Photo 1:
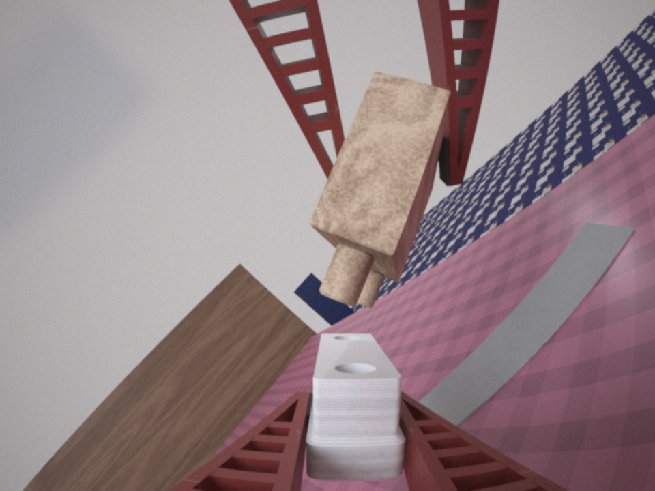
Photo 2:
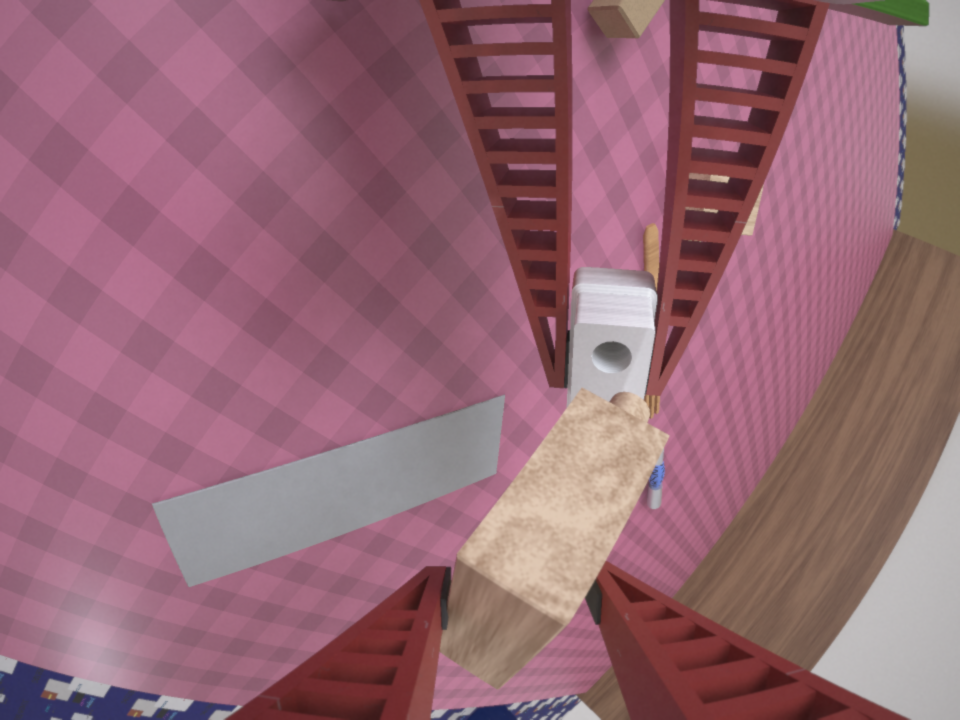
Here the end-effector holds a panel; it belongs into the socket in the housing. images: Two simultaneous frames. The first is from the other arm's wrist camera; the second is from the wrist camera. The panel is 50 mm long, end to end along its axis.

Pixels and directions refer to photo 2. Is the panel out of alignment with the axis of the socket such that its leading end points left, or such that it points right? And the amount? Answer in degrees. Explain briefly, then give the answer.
Leading end at (601,462)
50 mm back along its center line: (483,642)
If it were straight, that would be at (582,672)
The difference has a component of 102.2 px left
At about 5.54 px/mm, that's 102.2 / 5.54 = 18.4 mm
Its rear end leans asin(18.4 / 50) = 22° that way, so its leading end points right
So: right, 22°
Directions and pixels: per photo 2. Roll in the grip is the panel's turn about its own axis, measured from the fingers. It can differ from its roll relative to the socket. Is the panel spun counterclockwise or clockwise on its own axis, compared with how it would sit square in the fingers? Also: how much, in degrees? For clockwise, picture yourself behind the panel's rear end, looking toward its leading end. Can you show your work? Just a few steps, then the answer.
Across its leading end, its midline runs from (586,454) to (617,471)
Square in the fingers, that would run from (585,455) to (618,469)
So it's rolled about 9° clockwise
So: clockwise, 9°
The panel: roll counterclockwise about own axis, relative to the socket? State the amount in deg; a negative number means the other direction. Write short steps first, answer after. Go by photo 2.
Across its leading end, its midline runs from (586,454) to (617,471)
Matched to the socket, that would run from (585,456) to (618,469)
So it's rolled about 13° clockwise
So: -13
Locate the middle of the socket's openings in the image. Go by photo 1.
(350,349)
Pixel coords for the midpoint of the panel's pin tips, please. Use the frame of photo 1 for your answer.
(350,302)
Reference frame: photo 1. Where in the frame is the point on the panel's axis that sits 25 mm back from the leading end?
(383,219)
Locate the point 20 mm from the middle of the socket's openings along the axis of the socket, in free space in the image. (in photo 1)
(351,278)
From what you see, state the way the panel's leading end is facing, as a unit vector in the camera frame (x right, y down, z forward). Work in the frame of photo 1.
[-0.38, 0.92, -0.09]
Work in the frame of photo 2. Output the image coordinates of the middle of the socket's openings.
(604,422)
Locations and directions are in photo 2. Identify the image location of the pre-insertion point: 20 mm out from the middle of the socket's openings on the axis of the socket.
(600,485)
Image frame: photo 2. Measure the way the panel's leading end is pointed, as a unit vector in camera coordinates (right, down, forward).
[0.55, -0.56, 0.62]
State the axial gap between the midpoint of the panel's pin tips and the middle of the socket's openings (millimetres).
13.4 mm
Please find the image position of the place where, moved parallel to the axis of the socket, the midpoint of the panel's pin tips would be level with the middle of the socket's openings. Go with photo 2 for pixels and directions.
(604,422)
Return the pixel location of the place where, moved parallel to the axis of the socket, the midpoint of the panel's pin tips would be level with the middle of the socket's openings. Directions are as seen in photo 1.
(350,349)
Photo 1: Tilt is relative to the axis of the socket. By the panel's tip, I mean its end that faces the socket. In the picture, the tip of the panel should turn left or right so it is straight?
right
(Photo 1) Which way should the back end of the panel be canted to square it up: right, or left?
It should be canted left.
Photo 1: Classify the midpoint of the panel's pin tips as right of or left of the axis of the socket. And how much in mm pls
0.0 mm
